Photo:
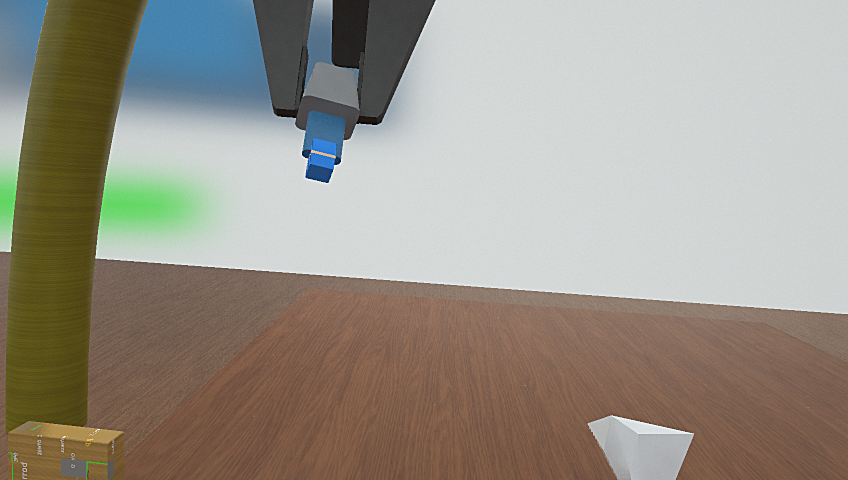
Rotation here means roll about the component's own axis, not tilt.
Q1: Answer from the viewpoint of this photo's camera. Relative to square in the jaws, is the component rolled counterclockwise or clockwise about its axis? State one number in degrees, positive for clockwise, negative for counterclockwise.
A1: 14
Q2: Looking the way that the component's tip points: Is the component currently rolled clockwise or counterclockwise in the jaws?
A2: counterclockwise
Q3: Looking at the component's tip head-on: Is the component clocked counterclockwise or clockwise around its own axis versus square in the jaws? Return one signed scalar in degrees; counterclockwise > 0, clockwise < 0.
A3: -14
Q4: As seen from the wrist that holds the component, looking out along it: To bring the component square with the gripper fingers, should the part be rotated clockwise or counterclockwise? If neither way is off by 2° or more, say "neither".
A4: clockwise
